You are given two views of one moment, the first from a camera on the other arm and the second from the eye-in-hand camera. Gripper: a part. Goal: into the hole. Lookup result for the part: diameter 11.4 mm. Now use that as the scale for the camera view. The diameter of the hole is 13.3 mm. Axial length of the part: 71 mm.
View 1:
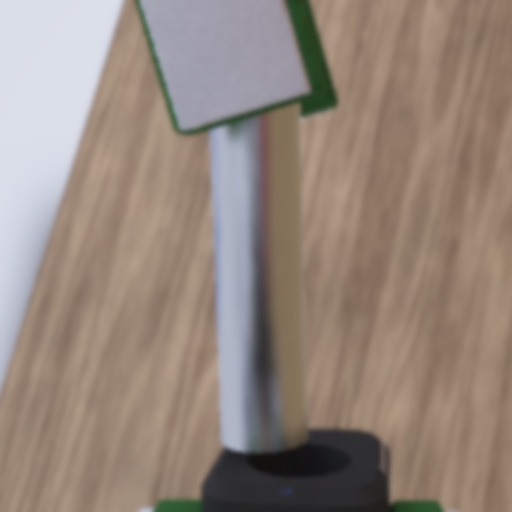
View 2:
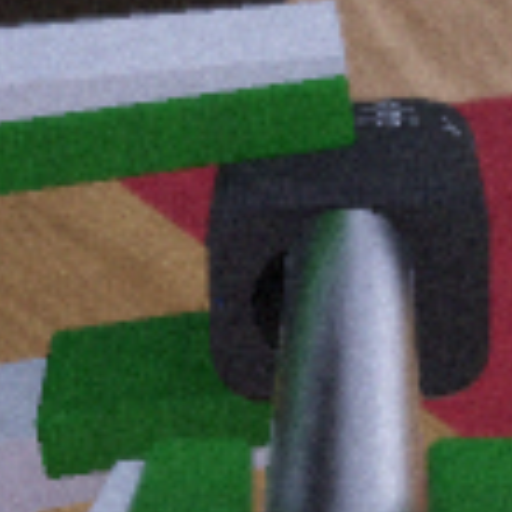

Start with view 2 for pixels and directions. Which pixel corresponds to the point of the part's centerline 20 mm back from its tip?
[347, 384]

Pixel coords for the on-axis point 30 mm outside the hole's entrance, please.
[320, 506]

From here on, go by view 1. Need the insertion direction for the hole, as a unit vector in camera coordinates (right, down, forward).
[-0.01, 1.00, 0.09]

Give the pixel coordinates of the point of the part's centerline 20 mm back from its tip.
[260, 286]

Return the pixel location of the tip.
[265, 437]

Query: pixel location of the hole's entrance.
[299, 459]

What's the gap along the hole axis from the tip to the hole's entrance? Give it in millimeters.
1.9 mm

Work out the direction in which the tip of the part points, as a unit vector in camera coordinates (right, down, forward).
[0.02, 0.99, 0.11]

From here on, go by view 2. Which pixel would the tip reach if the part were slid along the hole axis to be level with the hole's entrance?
[349, 256]

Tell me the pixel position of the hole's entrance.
[324, 303]

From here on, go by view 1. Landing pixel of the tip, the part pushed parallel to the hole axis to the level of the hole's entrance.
[265, 452]

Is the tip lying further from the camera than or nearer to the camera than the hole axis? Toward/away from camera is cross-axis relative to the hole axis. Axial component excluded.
Further

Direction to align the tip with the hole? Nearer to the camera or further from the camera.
Nearer

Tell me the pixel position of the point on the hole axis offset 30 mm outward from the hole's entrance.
[300, 224]

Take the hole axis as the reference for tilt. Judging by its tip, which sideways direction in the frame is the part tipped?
Right

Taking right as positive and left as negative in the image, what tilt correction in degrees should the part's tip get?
-2°

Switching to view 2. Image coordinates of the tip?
[349, 266]

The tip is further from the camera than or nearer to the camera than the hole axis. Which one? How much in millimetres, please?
4.8 mm nearer

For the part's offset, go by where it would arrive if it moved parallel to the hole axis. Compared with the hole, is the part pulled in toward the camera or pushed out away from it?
Pulled in
